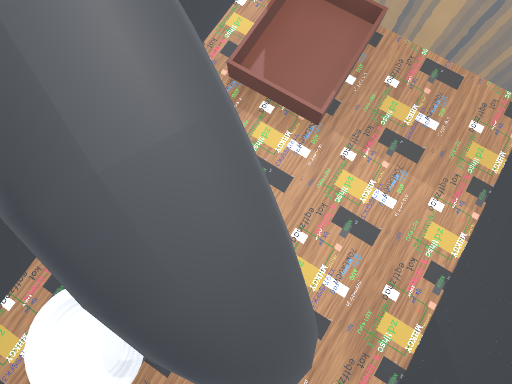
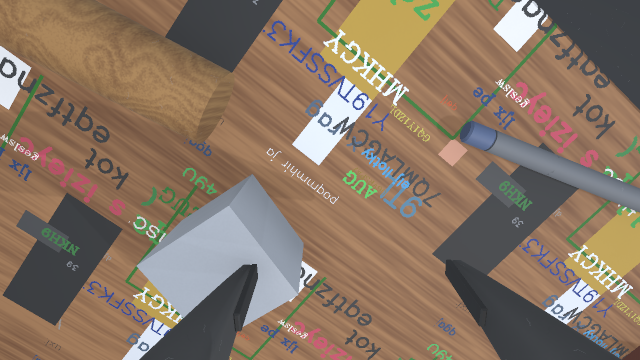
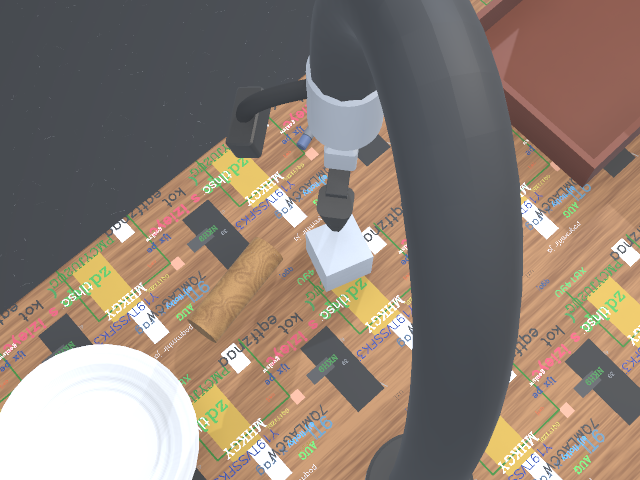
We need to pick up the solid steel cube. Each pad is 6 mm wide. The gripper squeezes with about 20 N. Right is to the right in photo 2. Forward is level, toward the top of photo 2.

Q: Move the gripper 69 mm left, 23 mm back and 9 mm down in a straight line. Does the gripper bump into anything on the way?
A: Yes.
